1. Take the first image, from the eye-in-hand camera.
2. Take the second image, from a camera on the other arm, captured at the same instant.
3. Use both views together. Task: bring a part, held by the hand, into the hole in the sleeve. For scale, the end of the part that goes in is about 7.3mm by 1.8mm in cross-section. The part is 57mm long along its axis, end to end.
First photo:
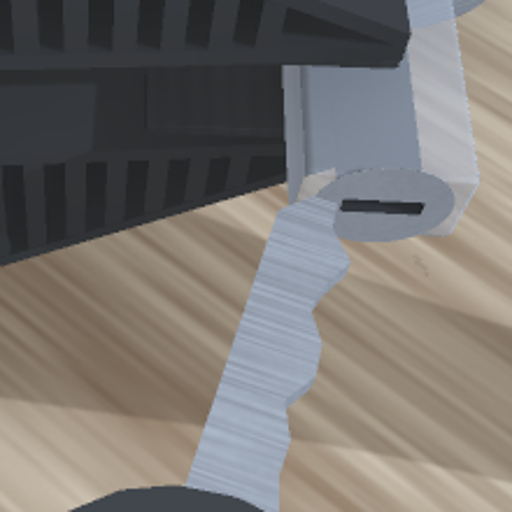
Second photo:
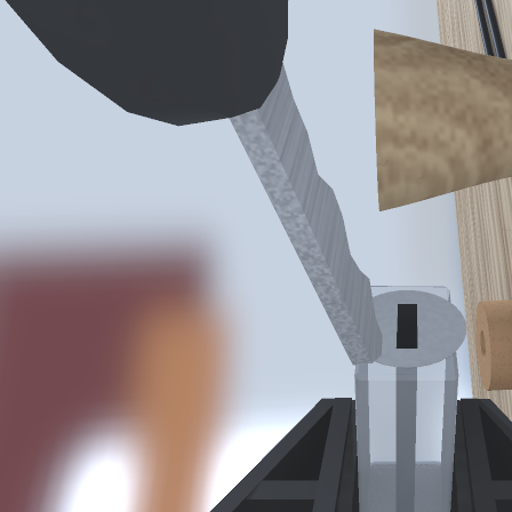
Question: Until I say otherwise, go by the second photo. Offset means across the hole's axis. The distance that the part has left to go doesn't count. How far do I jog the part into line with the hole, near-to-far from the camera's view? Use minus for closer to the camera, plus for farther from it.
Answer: +6.3 mm

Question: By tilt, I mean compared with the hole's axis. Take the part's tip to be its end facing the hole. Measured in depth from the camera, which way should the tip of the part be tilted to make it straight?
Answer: Toward the camera

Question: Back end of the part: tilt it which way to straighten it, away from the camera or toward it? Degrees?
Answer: Away from the camera, 17.0°

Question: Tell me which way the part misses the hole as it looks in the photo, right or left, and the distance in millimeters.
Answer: Left, 3.6 millimeters

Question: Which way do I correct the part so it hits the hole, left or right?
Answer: right

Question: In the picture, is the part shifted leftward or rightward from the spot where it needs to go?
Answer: It's shifted leftward.

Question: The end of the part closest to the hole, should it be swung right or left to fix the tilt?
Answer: It should be swung left.
